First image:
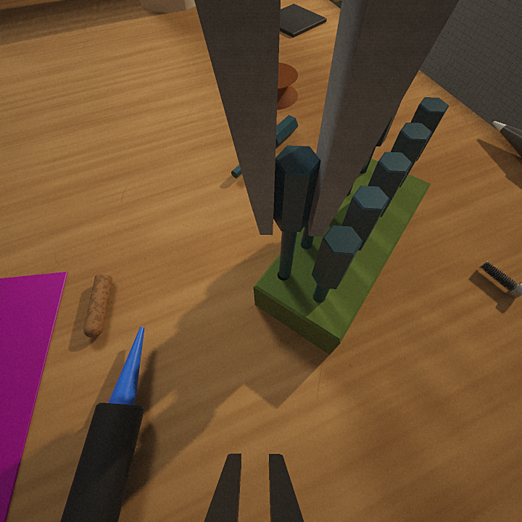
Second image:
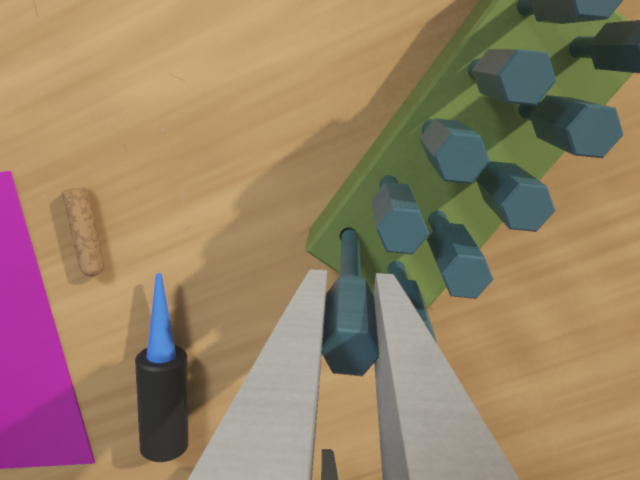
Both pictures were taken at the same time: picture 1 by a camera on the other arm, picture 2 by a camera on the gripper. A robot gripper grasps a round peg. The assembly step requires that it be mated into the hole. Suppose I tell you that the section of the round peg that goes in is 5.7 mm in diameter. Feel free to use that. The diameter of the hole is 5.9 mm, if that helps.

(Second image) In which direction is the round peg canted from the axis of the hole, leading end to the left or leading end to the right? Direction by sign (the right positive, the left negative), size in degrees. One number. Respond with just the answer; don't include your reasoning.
+0.4
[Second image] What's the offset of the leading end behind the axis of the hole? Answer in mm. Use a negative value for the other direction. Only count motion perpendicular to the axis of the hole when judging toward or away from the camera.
0
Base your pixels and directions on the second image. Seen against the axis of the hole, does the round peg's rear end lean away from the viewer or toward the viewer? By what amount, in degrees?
away, 1.4 deg
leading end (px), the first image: (284, 272)
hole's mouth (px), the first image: (283, 275)
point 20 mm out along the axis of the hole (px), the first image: (285, 253)
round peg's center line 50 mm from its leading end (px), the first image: (292, 204)
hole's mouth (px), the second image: (348, 236)
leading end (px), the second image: (350, 237)
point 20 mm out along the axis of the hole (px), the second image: (348, 258)
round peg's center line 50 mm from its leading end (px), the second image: (350, 311)
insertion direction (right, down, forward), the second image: [0.05, -0.33, 0.94]
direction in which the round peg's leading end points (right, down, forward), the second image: [0.05, -0.35, 0.94]
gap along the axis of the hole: 2 mm
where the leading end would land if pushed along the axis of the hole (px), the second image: (350, 235)
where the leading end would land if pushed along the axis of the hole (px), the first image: (284, 274)
